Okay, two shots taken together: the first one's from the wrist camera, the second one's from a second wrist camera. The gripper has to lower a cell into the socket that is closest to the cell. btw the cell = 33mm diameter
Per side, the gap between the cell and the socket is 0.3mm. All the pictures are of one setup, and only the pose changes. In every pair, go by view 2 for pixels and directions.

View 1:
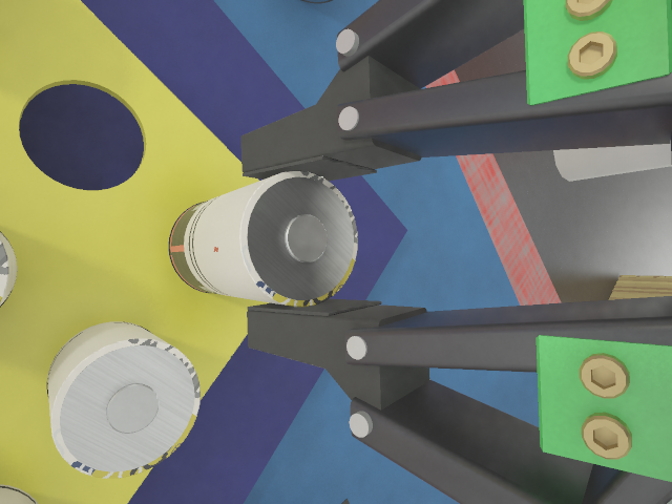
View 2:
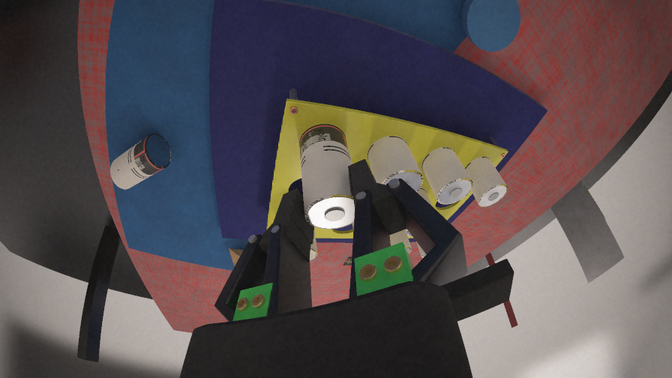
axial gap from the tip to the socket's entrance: 0.2 mm

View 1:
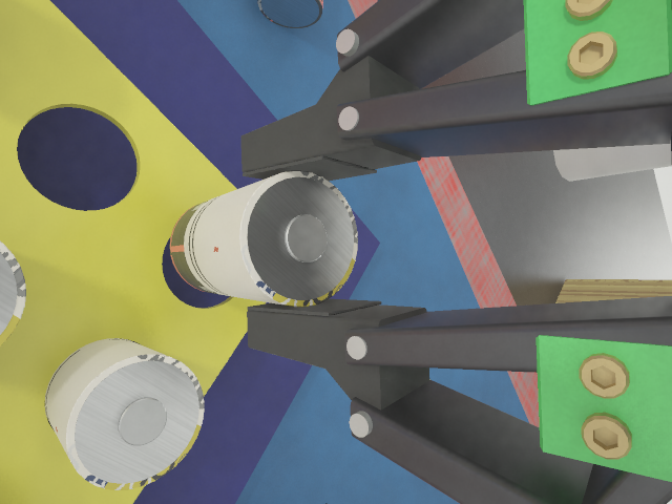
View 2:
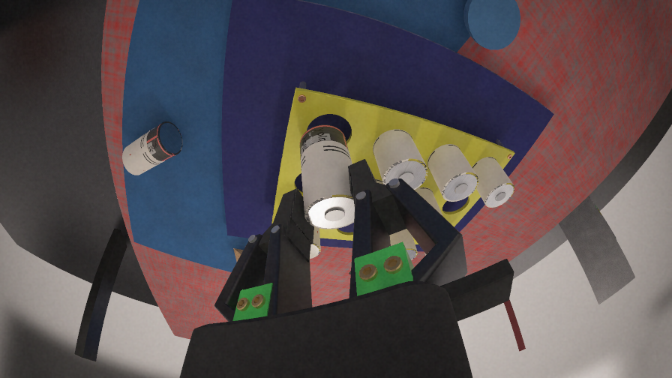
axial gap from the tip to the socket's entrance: 8.2 mm
